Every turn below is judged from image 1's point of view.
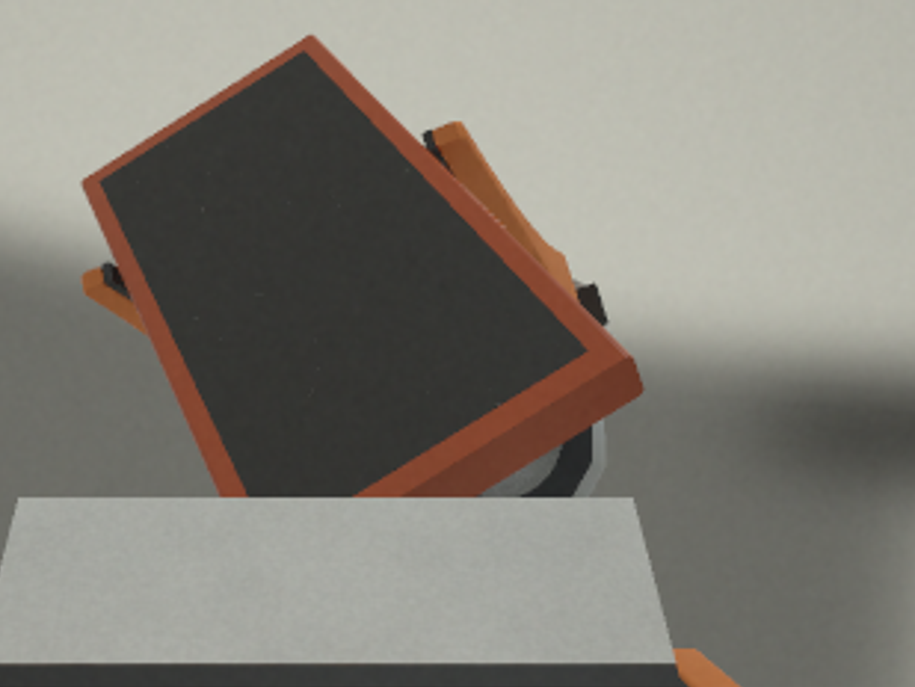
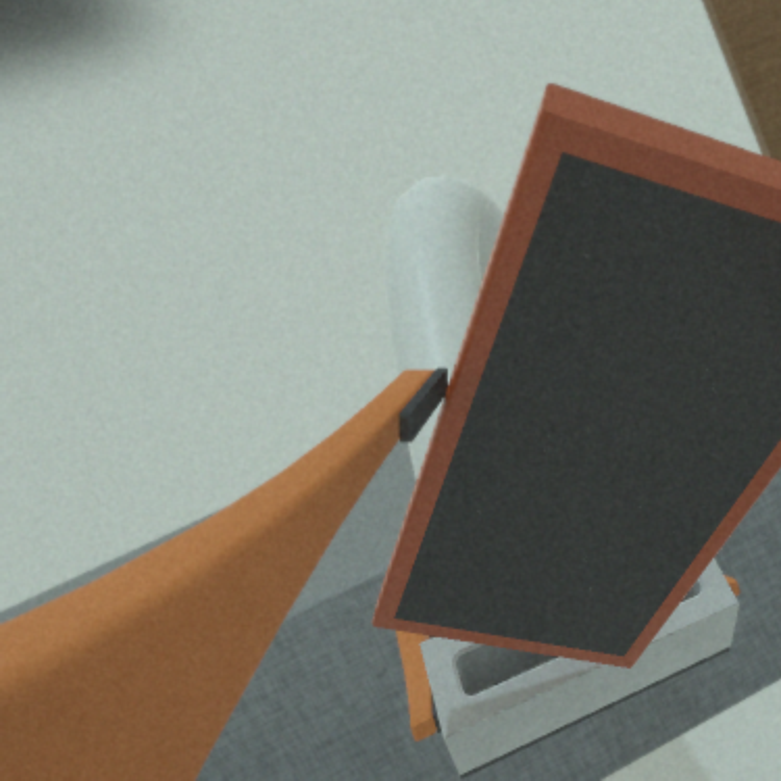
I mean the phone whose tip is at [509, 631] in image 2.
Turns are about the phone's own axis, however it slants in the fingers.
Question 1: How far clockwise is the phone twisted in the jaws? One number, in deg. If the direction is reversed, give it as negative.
1
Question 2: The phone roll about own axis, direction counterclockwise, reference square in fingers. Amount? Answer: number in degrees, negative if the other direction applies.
-1
